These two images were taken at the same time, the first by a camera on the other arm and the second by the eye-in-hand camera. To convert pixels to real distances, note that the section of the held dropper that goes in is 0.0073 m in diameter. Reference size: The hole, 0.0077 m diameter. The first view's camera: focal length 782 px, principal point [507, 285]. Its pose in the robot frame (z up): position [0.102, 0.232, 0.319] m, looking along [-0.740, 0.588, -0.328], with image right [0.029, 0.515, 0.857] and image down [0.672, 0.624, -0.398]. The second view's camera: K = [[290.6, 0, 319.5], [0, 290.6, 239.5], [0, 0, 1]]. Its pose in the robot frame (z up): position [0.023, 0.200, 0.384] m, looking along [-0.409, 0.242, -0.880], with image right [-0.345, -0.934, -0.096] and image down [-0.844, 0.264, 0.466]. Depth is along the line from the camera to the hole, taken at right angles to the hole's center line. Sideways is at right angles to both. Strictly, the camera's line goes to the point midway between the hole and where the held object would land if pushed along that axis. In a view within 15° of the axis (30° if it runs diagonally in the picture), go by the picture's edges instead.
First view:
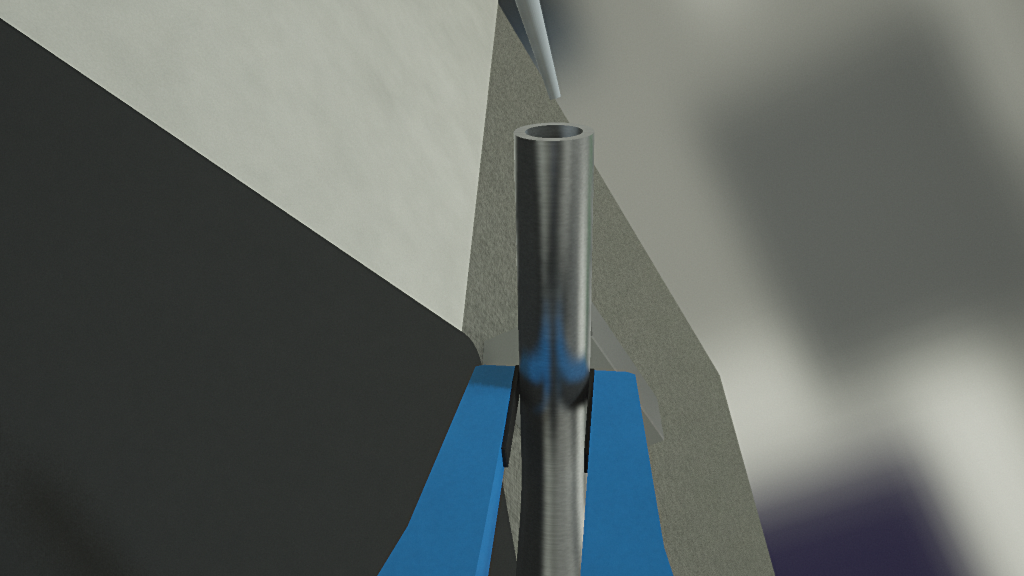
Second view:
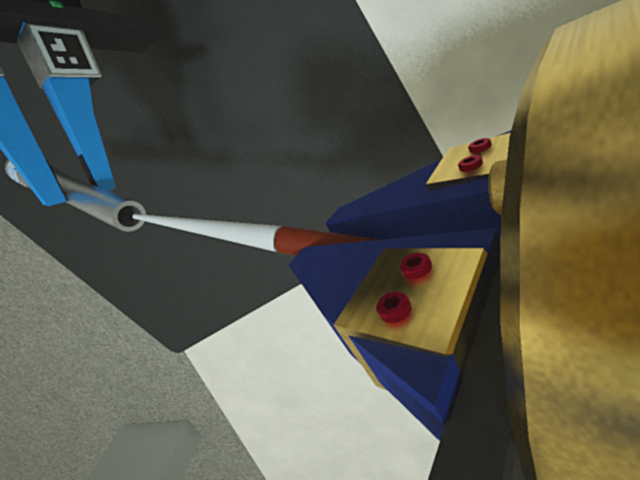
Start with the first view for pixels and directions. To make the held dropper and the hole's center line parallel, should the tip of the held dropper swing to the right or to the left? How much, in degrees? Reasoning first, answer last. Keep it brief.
Tip at [555, 97]
10 mm back along its center line: [532, 19]
If it were straight, that would be at [555, 16]
The difference has a component of 22.3 px to the left
At about 8.07 px/mm, that's 22.3 / 8.07 = 2.8 mm
Its tail end leans asin(2.8 / 10) = 16° that way, so its tip points to the right
Answer: 16° left
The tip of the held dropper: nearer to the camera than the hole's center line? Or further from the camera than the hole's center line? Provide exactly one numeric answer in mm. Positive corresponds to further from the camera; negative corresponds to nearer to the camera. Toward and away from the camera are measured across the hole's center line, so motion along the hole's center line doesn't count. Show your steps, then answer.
The first view: tip at [555, 97], hole at [553, 131]
The second view: tip at [134, 216], hole at [129, 216]
Let g be the gap along the axis, d the offset away from the first view's camera, and s the offset to the right in the first view
s ≈ 0.2 mm
In the first view it looks 4.2 mm out along the axis: 0.97 g + 0.22 d = 4.2
In the second view it looks -0.7 mm across the axis (down is positive): 0.63 d + 0.78 s = -0.7
Solving: g = 4.6 mm, d = -1.4 mm
Answer: -1.4
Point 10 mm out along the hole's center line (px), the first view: [553, 53]
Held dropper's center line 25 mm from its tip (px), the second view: [197, 226]
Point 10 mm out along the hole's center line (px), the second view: [145, 223]
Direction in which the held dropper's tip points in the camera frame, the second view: [-0.95, -0.14, 0.27]
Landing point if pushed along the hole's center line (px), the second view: [127, 213]
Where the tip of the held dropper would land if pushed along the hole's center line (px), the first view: [555, 133]
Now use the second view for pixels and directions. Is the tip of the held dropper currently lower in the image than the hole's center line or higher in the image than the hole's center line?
Higher
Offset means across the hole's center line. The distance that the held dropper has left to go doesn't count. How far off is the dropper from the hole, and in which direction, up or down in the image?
0.7 mm up
